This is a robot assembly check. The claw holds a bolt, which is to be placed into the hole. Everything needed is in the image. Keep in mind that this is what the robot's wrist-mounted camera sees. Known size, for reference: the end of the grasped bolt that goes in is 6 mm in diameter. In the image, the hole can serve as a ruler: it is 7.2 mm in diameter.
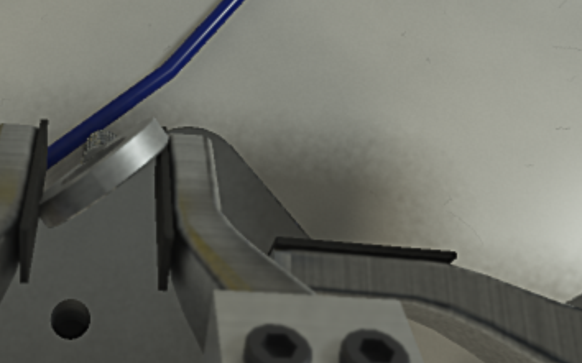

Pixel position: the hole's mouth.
[70, 319]

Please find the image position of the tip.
[103, 146]

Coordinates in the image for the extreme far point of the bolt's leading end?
[103, 129]

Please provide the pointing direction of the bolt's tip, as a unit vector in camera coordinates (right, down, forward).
[-0.02, -0.02, 1.00]

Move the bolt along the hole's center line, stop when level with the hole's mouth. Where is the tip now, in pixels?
[100, 187]

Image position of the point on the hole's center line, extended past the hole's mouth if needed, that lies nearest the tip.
[69, 292]

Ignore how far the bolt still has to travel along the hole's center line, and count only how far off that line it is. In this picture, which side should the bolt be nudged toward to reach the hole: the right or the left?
It should be nudged toward the left.

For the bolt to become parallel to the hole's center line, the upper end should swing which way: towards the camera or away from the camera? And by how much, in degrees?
29 degrees away

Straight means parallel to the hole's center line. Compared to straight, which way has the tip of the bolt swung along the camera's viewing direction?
Away from the camera

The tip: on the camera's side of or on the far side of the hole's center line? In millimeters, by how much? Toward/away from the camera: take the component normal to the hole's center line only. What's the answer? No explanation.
25.0 mm to the far side

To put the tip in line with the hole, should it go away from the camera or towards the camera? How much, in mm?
25.0 mm towards
